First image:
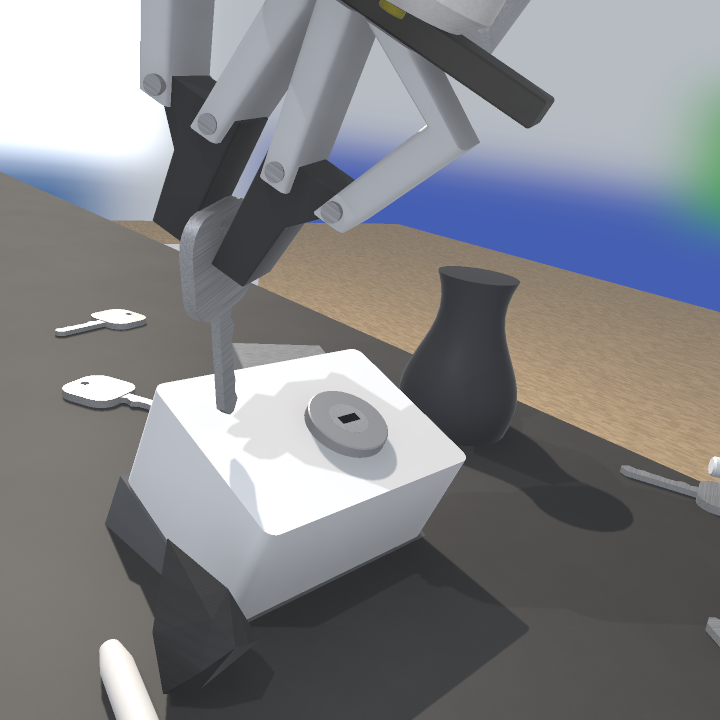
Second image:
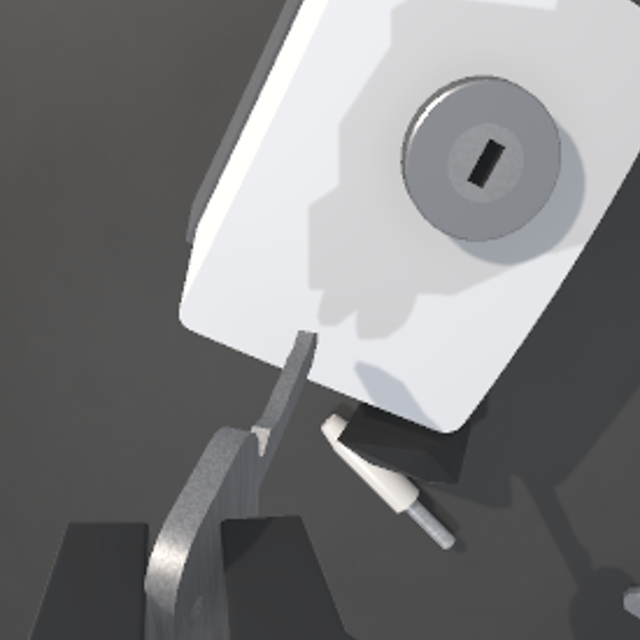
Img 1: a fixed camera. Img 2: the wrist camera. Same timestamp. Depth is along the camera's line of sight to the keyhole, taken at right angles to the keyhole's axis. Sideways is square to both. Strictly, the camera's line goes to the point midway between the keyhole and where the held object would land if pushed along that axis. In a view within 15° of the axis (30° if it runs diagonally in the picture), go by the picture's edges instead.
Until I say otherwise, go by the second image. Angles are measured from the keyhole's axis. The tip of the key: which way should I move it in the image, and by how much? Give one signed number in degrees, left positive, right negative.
19°

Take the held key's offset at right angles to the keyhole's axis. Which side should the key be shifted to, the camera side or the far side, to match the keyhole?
The camera side, 15.0 mm.

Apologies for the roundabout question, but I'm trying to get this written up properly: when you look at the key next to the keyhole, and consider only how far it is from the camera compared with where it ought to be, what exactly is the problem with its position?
It's too far from the camera

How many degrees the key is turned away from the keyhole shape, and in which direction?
25° counterclockwise

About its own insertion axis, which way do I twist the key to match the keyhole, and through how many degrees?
Clockwise, through 25 degrees.

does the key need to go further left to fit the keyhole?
no
